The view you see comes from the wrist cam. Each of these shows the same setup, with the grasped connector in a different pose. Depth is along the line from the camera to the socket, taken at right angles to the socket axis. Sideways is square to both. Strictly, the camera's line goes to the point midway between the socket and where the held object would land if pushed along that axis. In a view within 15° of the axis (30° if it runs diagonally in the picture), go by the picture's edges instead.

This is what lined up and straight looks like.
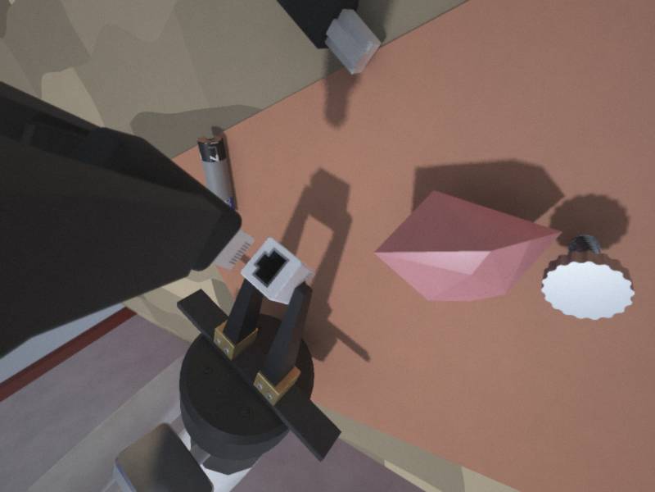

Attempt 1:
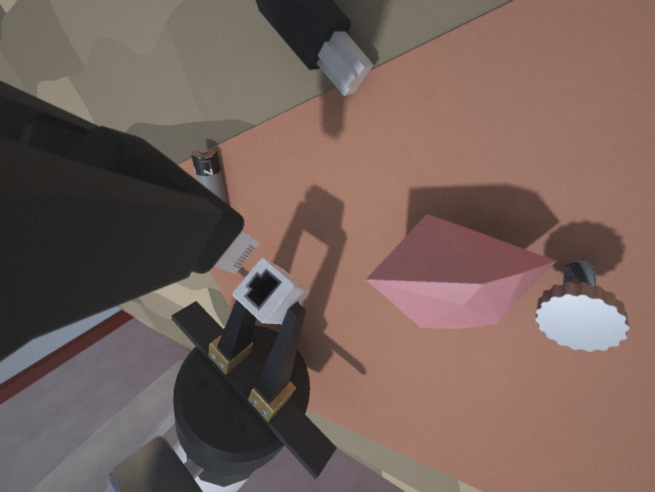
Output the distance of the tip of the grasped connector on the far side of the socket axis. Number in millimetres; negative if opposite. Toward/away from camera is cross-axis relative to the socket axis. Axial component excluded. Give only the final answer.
-1.4

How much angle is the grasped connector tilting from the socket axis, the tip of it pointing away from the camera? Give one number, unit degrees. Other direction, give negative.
-3

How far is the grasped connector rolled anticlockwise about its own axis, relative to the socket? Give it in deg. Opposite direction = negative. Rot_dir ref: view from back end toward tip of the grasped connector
1

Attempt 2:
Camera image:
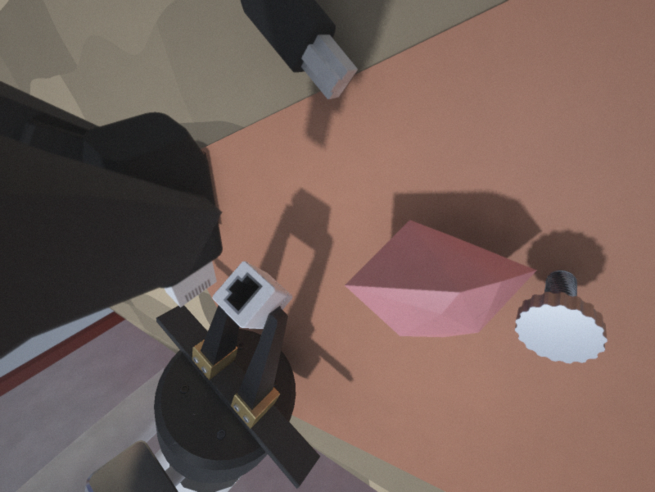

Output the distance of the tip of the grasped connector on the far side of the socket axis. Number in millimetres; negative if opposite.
0.3

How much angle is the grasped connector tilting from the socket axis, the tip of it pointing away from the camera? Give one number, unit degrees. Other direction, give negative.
13

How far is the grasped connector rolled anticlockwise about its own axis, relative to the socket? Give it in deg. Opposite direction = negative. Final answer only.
1

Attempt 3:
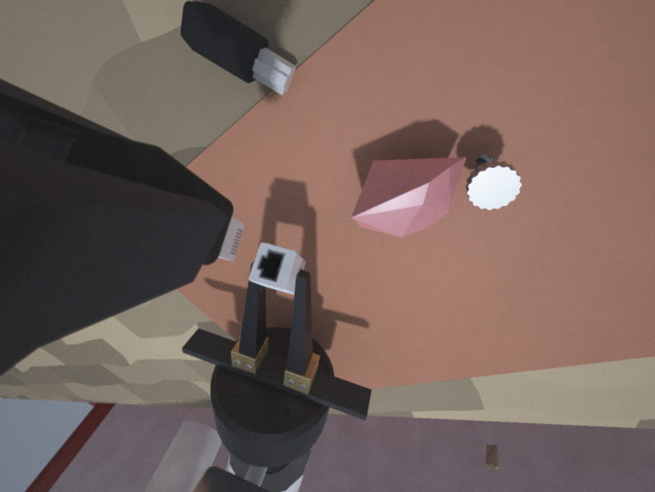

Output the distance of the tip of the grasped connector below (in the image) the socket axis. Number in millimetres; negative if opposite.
1.6

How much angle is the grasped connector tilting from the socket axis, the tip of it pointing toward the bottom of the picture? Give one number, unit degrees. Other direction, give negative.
-3

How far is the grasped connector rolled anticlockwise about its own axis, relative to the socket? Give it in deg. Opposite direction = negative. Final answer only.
1

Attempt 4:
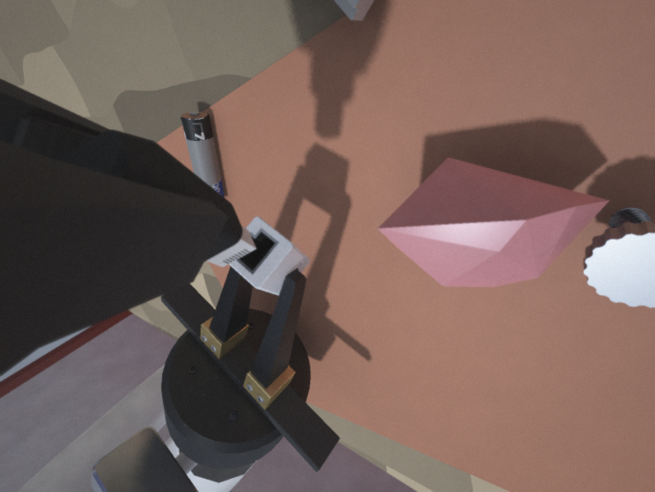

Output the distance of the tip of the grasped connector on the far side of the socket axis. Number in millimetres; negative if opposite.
0.5

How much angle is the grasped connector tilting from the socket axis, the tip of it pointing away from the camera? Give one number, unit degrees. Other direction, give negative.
0

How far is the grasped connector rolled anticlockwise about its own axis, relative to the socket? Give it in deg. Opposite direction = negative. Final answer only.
-24

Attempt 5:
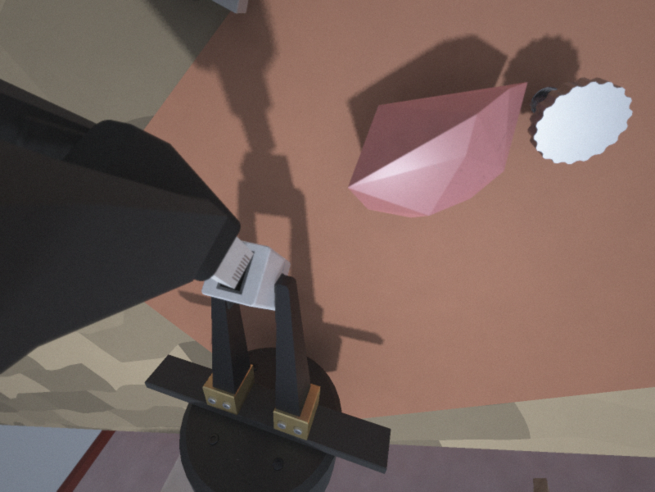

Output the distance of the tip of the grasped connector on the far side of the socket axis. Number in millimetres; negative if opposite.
-2.1

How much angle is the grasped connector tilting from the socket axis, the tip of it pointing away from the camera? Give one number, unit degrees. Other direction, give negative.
-7

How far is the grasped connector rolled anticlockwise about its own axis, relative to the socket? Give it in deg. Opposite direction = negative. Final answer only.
-8

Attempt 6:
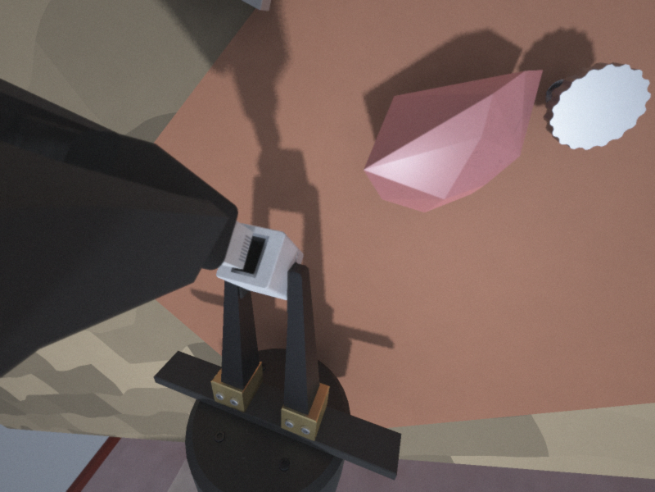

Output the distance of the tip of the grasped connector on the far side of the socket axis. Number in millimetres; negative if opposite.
1.5

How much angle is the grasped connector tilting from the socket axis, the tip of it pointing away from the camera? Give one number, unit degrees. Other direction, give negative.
0

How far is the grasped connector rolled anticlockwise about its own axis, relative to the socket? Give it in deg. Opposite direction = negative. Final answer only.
2

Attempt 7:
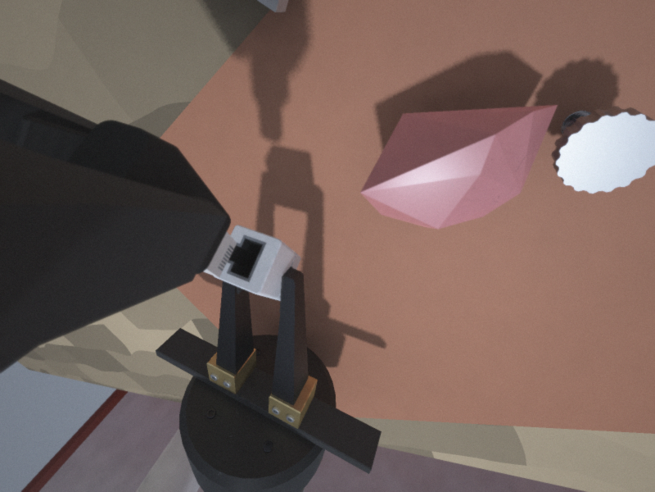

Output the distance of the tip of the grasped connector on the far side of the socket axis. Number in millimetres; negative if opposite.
3.8

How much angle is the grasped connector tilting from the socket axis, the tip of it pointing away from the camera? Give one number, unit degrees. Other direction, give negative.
6

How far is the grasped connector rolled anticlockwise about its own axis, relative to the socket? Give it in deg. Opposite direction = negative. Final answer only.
2
